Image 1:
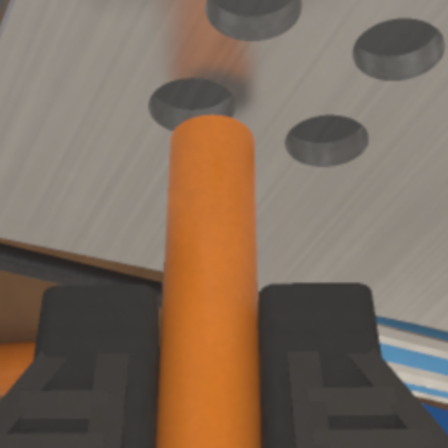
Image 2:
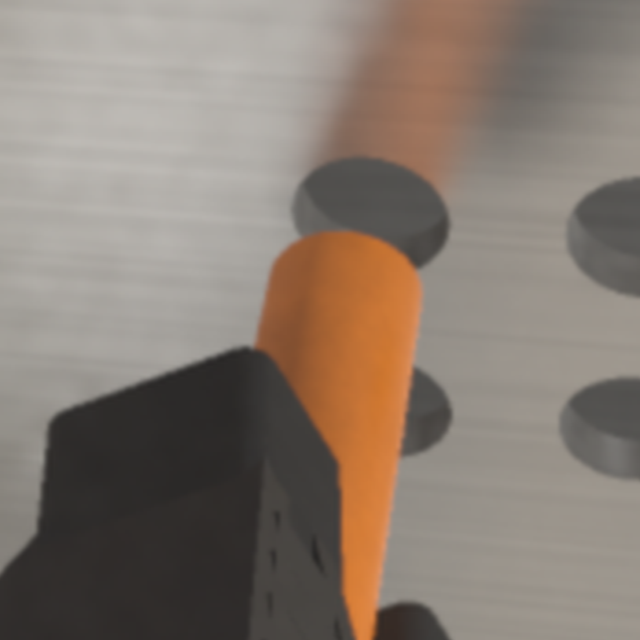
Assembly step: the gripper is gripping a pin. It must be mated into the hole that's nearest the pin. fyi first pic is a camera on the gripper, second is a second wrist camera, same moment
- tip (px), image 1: (212, 143)
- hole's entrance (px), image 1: (192, 106)
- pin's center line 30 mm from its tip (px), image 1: (209, 397)
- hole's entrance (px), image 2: (370, 218)
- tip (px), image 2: (345, 290)
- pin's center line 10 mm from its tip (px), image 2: (323, 407)
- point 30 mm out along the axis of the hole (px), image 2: (282, 609)
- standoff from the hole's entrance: 3 mm
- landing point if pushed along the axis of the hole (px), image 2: (353, 251)
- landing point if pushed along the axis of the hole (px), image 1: (212, 118)

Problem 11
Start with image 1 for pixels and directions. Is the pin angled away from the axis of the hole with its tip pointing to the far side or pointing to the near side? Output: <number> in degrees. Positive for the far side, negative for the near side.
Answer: 3

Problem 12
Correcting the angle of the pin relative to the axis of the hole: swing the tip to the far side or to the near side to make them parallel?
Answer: near side

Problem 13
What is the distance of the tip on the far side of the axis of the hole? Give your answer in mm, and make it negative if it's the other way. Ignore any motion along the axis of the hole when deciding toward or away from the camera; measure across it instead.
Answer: 2

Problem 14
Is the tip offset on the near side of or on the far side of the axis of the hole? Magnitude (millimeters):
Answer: far side, 2 mm

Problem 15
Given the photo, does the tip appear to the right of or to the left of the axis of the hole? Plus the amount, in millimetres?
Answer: right, 2 mm

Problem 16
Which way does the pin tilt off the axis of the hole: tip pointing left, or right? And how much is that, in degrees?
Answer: right, 1°

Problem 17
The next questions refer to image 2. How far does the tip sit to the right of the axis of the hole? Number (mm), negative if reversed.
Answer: -1

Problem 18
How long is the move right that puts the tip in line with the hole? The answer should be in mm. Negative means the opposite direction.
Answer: 1
